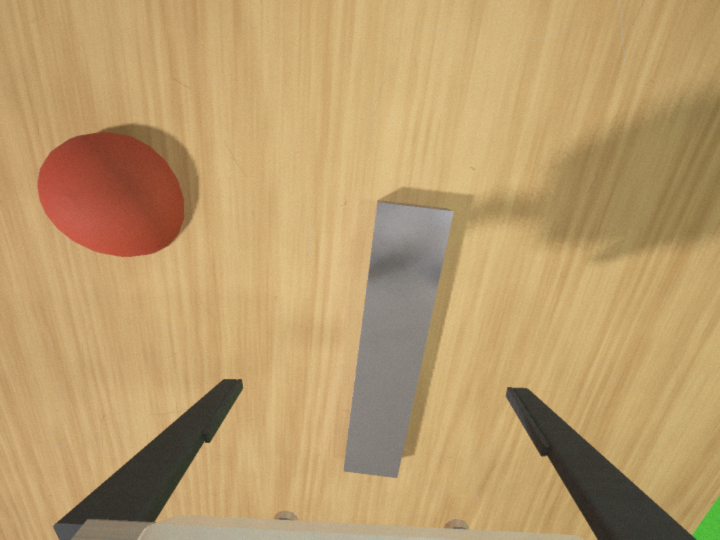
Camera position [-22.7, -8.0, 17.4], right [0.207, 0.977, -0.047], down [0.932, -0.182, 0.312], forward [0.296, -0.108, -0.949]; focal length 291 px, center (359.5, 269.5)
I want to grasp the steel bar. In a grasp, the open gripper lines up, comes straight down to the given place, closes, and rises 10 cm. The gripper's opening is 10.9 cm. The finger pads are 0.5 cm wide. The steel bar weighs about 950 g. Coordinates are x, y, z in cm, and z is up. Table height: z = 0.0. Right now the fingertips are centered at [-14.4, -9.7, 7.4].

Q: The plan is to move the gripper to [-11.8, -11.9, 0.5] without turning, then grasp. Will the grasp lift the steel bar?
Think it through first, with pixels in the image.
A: Open fingertips: [269, 350] and [429, 354]
Their height above the table: 0.5 cm
Way in: clear.
The fingers overlap it by 1.1 cm from their tips.
Width at the pads: 4.0 cm
Once gripped, the pads press on it head-on.
Weight: about 950 g
Center of mass: [388, 356], 0.1 cm horizontally from the middle of where it's gripped
The pads can hold that.
Answer: Yes

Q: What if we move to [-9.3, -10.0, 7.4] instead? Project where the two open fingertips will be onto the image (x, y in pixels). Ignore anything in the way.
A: [272, 472] and [506, 482]

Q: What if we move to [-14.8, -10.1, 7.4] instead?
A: [231, 377] and [494, 385]
